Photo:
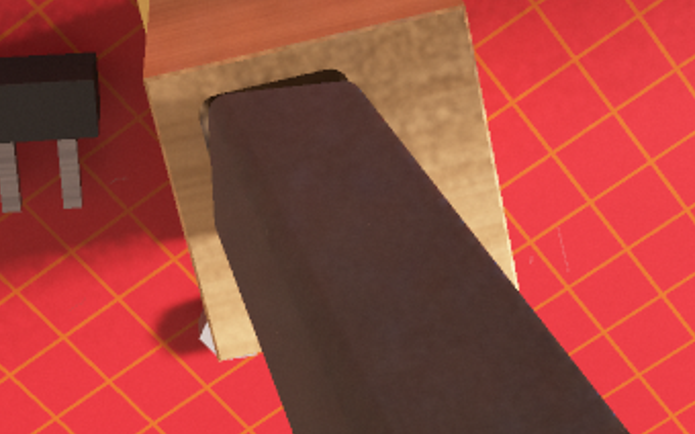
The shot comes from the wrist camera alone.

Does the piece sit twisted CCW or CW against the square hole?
It sits twisted 10° CW.

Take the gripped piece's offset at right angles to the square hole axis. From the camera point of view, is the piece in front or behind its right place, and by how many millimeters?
In front, 2.2 mm

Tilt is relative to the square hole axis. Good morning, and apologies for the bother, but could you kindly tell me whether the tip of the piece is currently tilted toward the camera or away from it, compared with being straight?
Toward

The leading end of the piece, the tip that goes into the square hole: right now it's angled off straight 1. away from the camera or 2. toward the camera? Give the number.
2

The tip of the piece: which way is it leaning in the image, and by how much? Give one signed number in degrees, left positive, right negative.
8°

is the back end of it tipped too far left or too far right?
right
